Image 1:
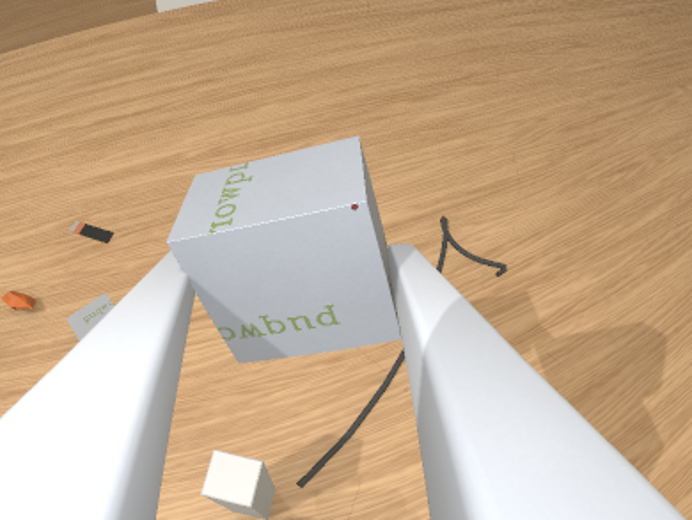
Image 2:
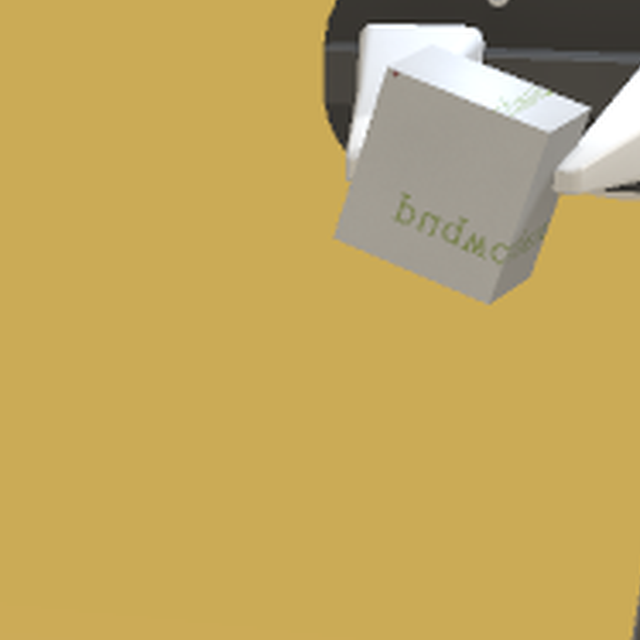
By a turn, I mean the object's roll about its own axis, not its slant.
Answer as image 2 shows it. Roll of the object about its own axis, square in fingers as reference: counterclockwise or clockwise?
clockwise
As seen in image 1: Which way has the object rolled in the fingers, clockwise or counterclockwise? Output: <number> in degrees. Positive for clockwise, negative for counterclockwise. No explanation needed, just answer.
-17.2
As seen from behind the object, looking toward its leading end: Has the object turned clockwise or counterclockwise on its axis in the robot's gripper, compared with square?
counterclockwise
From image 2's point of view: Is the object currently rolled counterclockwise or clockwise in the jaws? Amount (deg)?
17.2° clockwise
